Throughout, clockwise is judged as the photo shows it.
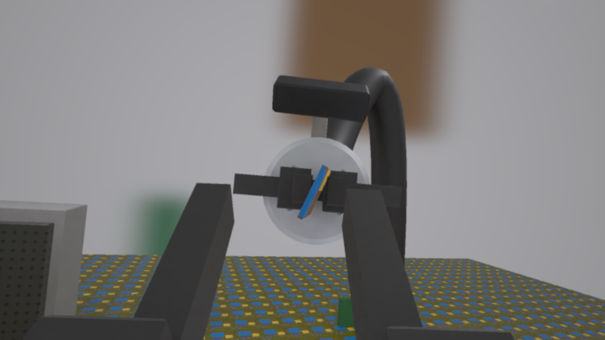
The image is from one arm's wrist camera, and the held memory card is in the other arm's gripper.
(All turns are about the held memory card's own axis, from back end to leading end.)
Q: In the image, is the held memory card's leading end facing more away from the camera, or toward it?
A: Toward

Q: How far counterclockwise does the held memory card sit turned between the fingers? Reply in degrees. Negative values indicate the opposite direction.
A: -21
